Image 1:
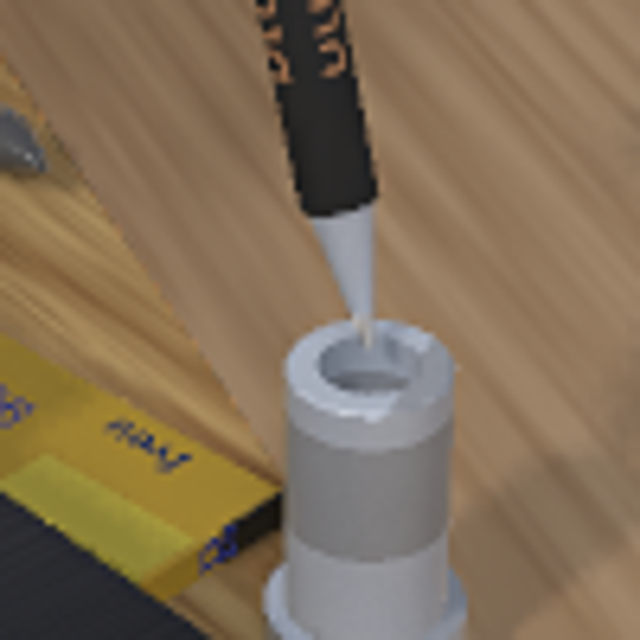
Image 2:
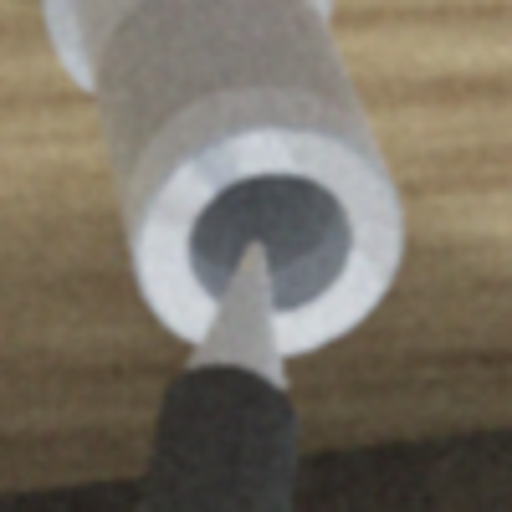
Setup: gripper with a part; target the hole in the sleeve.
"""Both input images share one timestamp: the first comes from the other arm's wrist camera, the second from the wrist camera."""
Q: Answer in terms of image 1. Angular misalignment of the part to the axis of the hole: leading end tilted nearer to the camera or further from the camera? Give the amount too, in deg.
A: Nearer, 12°

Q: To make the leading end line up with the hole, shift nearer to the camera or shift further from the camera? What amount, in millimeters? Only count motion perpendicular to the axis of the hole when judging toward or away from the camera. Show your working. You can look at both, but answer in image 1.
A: Image 1: leading end at (368, 347), hole at (370, 364)
Image 2: leading end at (256, 248), hole at (269, 244)
Let g be the gap along the axis, d the offset away from image 1's camera, and s the offset to the right in image 1
s ≈ -0.2 mm
In image 1 it looks 1.6 mm out along the axis: 0.83 g + 0.56 d = 1.6
In image 2 it looks 0.0 mm out along the axis: 0.61 g - 0.66 d - 0.45 s = 0.0
Solving: g = 1.1 mm, d = 1.2 mm
Answer: Nearer, 1.2 mm

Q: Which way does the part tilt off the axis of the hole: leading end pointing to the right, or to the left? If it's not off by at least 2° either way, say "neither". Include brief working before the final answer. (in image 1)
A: Leading end at (368, 347)
30 mm back along its center line: (307, 45)
If it were straight, that would be at (374, 67)
The difference has a component of 67.8 px to the left
At about 11.1 px/mm, that's 67.8 / 11.1 = 6.1 mm
Its rear end leans asin(6.1 / 30) = 12° that way, so its leading end points to the right
Answer: Right

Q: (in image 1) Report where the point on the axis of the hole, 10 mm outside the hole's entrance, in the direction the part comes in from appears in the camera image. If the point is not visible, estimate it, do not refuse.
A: (372, 275)

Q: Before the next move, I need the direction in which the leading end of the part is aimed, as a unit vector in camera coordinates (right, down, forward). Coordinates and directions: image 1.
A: [0.19, 0.87, 0.46]

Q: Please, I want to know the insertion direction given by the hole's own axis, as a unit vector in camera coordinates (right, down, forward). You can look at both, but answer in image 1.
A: [-0.01, 0.76, 0.64]

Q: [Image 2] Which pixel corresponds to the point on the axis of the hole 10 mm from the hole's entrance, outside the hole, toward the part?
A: (305, 354)

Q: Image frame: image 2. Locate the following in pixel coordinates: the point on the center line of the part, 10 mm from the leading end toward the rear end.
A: (238, 361)

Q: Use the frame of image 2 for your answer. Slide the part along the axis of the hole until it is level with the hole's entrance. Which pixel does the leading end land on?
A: (252, 236)

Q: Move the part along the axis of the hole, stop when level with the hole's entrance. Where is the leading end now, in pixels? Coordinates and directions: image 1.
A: (368, 357)
